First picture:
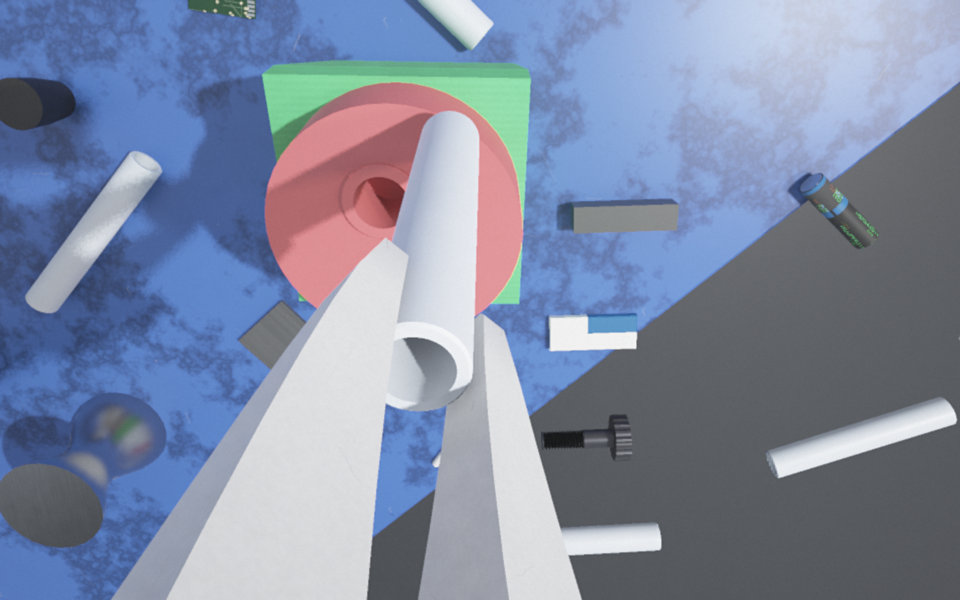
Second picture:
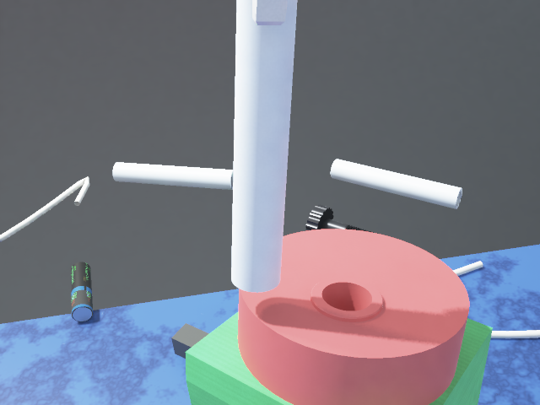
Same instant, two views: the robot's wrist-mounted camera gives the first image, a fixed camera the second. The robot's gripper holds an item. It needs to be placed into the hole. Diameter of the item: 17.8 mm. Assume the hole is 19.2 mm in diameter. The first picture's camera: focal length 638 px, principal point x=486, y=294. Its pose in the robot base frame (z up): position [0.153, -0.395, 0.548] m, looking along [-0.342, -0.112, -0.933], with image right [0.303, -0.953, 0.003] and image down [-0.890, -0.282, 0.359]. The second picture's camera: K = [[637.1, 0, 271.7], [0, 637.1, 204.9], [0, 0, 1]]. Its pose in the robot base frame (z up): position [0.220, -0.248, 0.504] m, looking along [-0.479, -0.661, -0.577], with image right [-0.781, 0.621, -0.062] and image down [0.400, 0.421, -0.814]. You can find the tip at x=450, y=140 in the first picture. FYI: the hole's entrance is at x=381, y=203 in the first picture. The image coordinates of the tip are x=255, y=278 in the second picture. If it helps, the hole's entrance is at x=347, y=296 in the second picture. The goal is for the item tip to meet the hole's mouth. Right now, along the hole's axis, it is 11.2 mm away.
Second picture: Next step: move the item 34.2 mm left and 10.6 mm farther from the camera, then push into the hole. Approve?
Not yet. That move goes the wrong way. Move the item 34.2 mm right and 10.6 mm farther from the camera. Then push it straight in.
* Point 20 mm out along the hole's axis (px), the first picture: x=372, y=229
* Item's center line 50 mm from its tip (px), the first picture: x=440, y=207
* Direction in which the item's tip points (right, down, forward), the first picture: [0.00, -0.53, 0.85]
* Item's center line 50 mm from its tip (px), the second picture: x=261, y=149
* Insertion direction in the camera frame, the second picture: [-0.05, 0.89, 0.45]
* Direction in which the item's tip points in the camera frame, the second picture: [-0.05, 0.89, 0.45]
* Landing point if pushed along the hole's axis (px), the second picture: x=254, y=304
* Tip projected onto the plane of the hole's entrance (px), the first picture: x=451, y=128

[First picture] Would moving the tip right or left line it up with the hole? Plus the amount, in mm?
Left, 16.1 mm

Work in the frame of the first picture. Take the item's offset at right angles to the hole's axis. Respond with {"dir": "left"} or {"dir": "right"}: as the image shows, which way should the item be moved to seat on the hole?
{"dir": "left"}
